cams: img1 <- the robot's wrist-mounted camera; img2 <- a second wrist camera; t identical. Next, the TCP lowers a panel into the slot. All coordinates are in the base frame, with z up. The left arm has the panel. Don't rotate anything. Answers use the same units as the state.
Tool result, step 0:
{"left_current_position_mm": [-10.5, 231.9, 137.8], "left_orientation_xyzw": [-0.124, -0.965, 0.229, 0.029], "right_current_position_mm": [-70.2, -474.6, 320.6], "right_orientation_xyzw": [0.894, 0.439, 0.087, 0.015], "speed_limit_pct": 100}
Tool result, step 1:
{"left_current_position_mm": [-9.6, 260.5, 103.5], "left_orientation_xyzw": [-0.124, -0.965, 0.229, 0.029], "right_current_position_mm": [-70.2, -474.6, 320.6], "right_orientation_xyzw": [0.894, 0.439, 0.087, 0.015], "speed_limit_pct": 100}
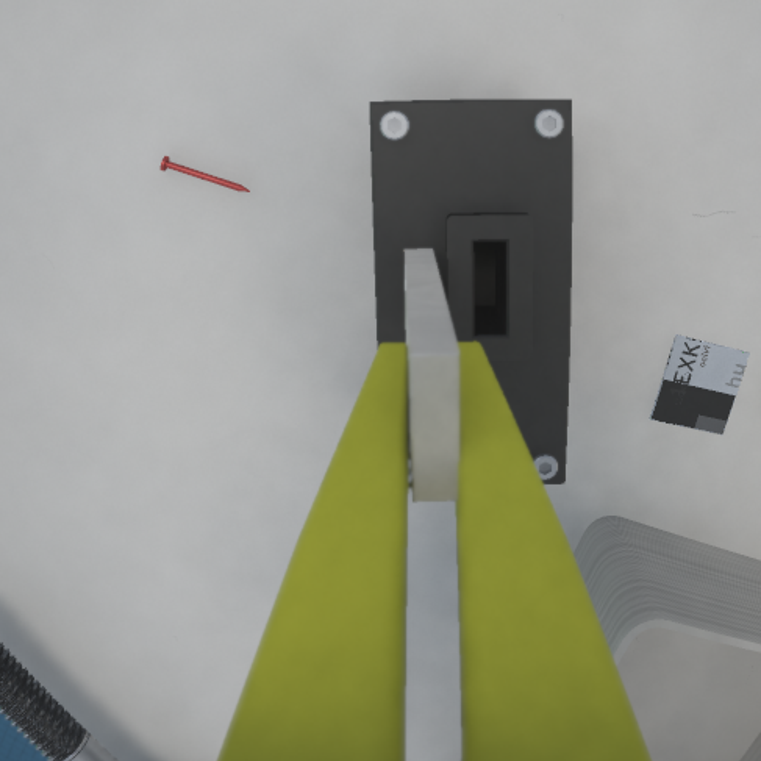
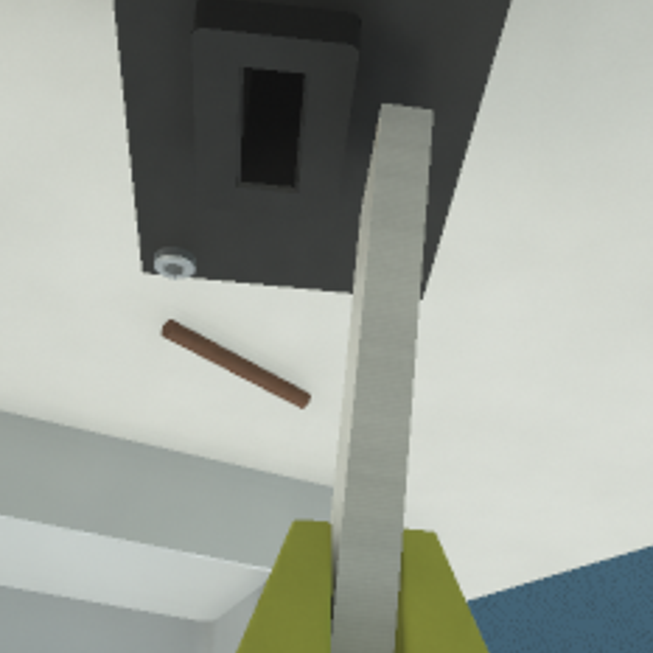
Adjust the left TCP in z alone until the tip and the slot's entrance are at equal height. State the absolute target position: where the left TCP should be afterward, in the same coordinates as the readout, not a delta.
[-9.6, 260.5, 101.1]
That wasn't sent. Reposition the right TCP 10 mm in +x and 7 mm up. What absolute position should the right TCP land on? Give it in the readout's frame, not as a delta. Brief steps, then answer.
Now at [-70.2, -474.6, 320.6]
Move by [10.0, 0.0, 7.0]
x: -70.2 + 10.0 = -60.2
y: -474.6 + 0.0 = -474.6
z: 320.6 + 7.0 = 327.6
=> [-60.2, -474.6, 327.6]
